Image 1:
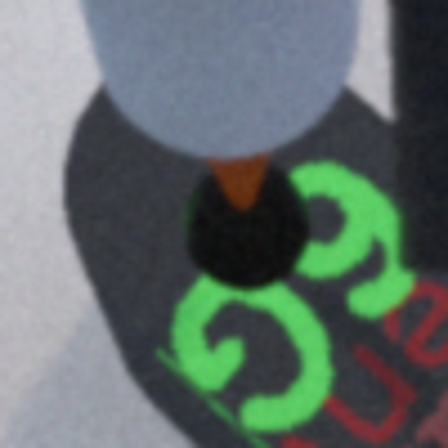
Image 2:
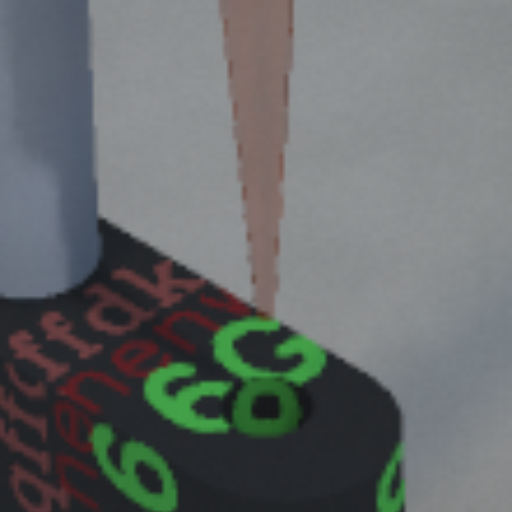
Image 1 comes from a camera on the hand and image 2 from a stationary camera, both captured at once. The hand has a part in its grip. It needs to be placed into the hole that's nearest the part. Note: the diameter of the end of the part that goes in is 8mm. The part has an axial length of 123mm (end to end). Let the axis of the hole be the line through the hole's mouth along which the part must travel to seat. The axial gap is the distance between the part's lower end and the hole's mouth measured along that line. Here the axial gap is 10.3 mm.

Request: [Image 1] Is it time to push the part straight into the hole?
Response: Yes. It's lined up and straight, so guide it straight in.
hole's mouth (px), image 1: (247, 225)
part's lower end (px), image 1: (242, 194)
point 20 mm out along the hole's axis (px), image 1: (242, 168)
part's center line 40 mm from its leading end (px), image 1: (228, 51)
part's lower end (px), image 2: (265, 315)
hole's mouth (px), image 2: (266, 405)
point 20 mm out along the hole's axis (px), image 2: (261, 227)
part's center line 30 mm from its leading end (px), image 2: (258, 39)
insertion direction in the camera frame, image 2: [0.03, 0.80, 0.60]
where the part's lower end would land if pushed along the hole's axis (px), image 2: (267, 407)
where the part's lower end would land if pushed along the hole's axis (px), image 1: (245, 222)
